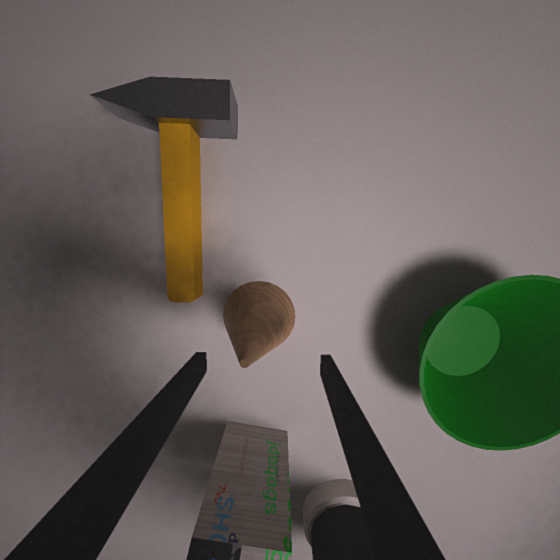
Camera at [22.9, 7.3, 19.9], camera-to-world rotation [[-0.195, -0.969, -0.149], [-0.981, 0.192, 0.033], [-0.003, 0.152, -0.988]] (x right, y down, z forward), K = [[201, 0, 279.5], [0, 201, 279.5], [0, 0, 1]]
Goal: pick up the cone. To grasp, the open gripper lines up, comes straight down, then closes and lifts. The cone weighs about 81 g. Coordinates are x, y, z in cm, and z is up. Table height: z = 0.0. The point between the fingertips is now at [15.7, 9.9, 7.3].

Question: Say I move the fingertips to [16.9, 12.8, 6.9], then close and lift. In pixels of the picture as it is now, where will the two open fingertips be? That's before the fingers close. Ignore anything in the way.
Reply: [164, 350] and [275, 353]

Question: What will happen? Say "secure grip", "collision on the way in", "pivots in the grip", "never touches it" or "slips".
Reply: secure grip

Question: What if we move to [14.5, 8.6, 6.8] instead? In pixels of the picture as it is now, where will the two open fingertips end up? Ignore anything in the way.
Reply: [230, 369] and [339, 371]

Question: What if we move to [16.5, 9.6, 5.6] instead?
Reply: [216, 338] and [317, 340]

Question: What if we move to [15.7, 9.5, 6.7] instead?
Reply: [214, 355] and [323, 357]

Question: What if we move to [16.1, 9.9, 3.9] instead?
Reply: [220, 335] and [311, 337]

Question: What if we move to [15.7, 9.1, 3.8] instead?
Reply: [230, 336] and [321, 338]

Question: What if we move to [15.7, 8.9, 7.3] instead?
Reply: [220, 358] and [334, 360]
